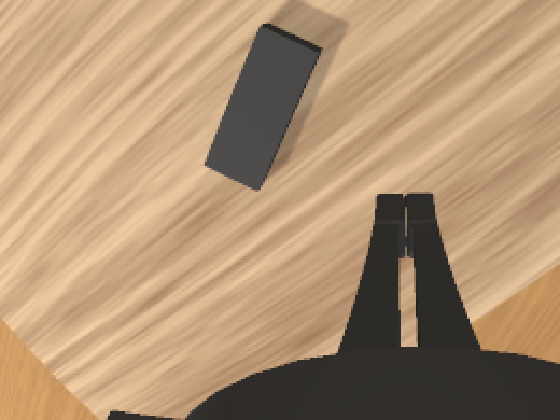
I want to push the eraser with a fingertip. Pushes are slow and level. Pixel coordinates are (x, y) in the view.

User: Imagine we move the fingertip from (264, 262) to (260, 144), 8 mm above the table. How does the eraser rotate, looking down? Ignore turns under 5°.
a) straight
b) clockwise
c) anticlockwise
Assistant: a

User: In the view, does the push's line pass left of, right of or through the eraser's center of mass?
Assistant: Through it

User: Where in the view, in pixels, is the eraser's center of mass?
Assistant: (261, 107)

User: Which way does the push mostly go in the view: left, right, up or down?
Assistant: up
